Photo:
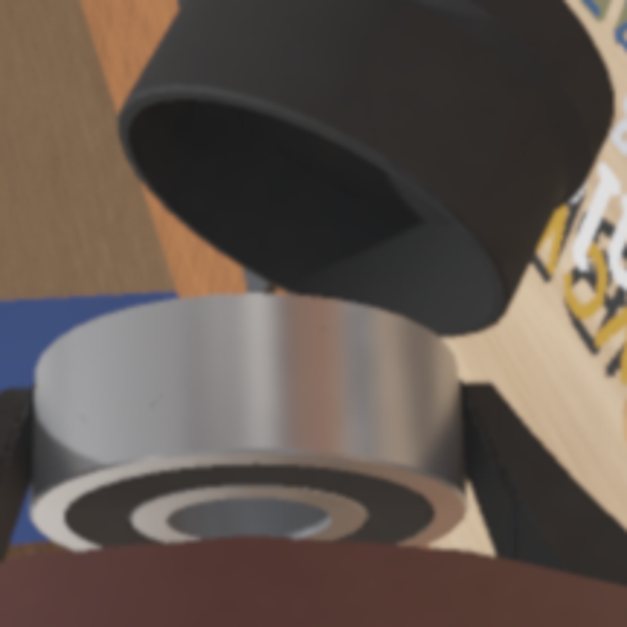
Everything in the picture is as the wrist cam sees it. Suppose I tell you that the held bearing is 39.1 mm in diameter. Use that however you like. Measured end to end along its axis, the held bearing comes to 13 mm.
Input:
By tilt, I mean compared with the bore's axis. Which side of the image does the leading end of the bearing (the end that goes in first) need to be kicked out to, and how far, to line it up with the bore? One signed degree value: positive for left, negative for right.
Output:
-26.4°
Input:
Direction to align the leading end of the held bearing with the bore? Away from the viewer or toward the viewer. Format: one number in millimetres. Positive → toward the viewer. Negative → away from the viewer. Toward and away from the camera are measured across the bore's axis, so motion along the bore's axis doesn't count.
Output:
-2.4
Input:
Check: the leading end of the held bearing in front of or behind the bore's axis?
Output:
in front
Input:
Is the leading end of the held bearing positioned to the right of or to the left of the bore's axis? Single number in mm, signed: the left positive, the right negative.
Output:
-2.1
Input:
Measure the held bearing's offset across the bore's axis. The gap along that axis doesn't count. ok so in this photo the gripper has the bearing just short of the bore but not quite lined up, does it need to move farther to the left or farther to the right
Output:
farther to the left
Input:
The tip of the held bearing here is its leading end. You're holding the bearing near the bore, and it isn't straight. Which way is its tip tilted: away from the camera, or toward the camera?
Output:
away
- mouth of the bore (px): [305, 224]
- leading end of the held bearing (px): [246, 382]
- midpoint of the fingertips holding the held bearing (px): [247, 413]
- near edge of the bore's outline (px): [344, 147]
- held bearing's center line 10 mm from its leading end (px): [248, 484]
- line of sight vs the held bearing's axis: 68.6°
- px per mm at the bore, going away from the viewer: 3.8
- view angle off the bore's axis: 68.3°
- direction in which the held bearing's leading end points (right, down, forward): [0.00, -0.93, 0.38]
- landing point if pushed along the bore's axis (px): [328, 226]
